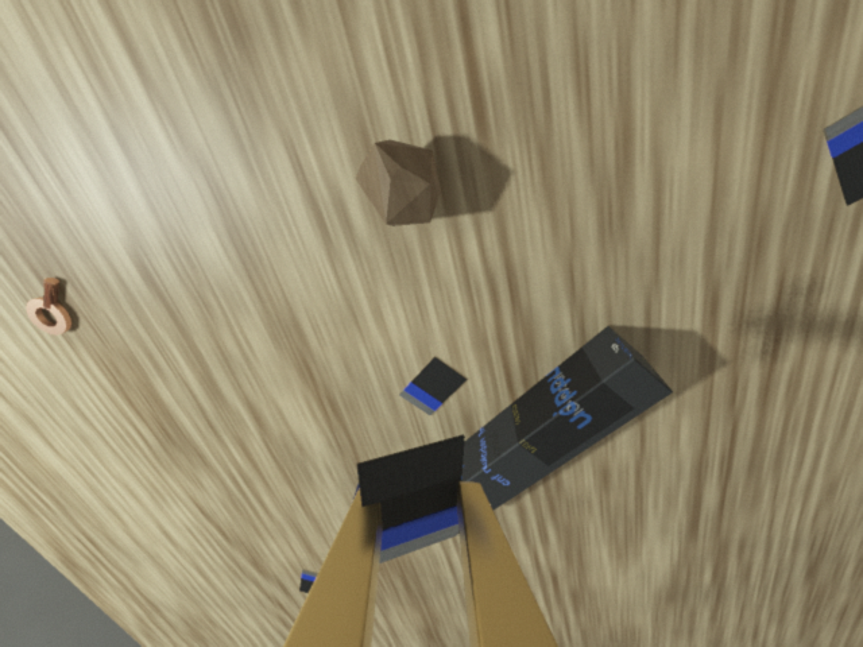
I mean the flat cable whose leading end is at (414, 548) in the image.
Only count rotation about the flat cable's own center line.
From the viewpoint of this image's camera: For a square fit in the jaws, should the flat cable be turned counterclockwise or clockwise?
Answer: Clockwise

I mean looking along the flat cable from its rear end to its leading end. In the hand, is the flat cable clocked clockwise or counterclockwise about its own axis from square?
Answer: Counterclockwise
